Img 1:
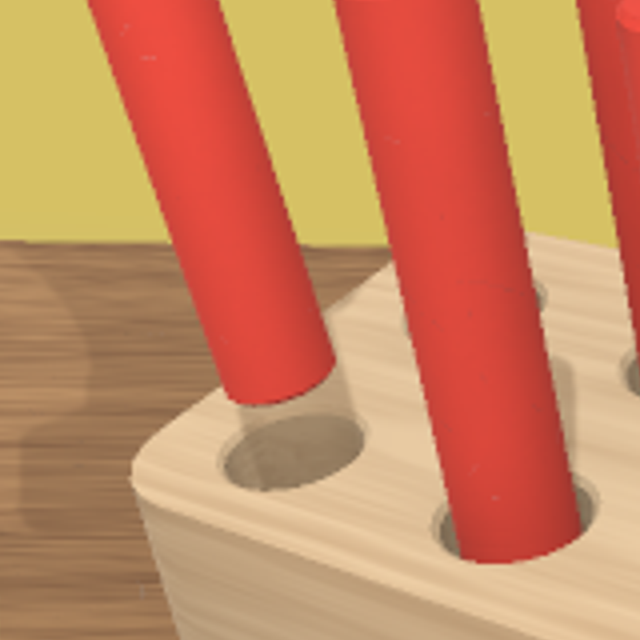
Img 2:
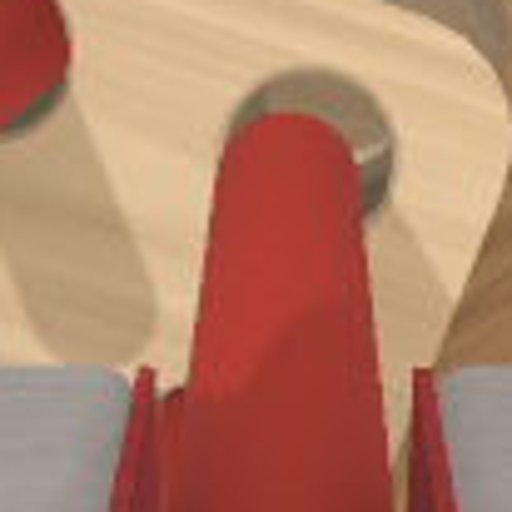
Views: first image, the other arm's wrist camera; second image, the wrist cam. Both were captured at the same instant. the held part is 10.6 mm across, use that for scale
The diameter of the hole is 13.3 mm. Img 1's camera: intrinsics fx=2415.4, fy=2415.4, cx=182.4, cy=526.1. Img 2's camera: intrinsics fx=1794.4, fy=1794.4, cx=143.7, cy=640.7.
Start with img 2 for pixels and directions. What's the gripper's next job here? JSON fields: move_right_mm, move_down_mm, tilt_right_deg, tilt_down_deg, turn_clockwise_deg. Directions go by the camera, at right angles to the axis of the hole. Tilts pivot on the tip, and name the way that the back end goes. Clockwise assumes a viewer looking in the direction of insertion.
{"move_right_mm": 0.8, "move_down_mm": 0.0, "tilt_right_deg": -6, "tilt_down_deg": -3, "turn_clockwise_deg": 0}
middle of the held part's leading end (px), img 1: (282, 381)
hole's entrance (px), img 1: (292, 446)
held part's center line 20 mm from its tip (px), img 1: (214, 181)
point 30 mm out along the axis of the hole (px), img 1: (215, 155)
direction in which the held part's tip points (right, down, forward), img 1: [0.31, 0.85, 0.43]
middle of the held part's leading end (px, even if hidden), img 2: (286, 181)
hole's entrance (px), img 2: (306, 161)
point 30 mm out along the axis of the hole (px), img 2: (258, 264)
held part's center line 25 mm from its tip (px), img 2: (284, 292)
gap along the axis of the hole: 7.1 mm
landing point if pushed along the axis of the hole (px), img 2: (296, 161)
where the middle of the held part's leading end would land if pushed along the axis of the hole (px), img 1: (299, 447)
